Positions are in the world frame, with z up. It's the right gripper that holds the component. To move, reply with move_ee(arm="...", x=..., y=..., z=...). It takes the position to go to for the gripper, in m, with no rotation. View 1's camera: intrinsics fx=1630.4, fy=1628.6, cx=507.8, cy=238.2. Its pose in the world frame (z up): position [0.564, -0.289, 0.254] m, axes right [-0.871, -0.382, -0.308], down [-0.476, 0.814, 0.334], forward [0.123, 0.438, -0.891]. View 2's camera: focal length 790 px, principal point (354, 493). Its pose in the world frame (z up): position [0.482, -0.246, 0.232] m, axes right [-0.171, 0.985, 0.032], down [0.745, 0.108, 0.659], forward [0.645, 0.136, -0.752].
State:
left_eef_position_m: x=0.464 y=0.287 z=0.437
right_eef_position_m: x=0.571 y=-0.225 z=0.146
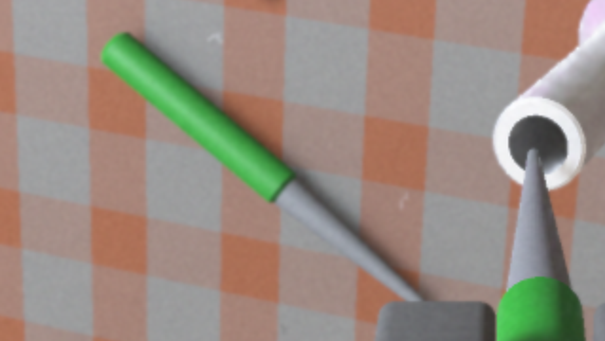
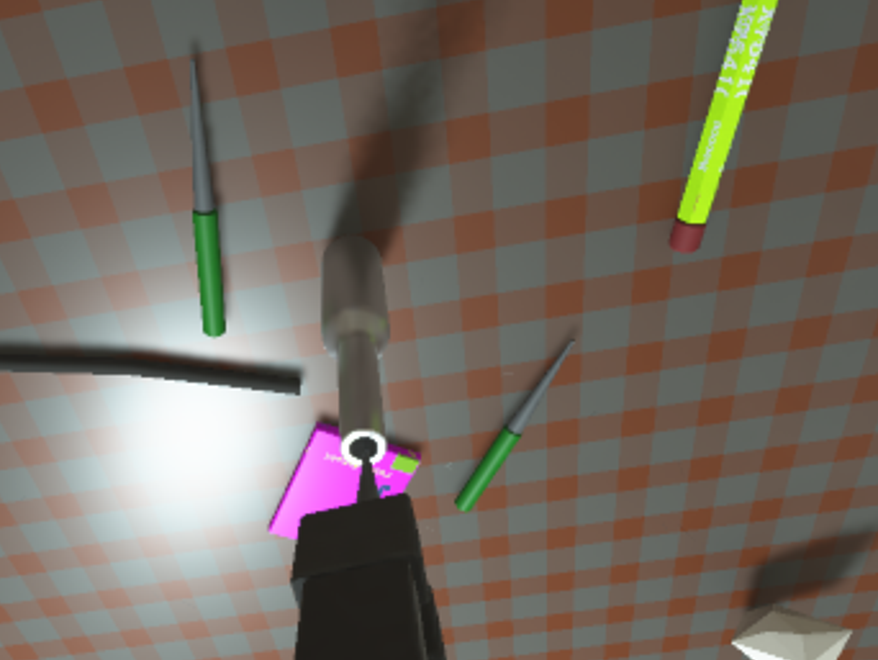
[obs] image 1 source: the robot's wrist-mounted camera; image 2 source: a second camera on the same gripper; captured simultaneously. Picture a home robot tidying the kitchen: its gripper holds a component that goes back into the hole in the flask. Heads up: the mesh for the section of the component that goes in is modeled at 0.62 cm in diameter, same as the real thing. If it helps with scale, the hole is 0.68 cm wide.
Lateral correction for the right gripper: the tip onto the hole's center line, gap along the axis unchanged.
move_ee(arm="right", x=0.571, y=-0.226, z=0.146)
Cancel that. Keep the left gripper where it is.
move_ee(arm="left", x=0.464, y=0.287, z=0.437)
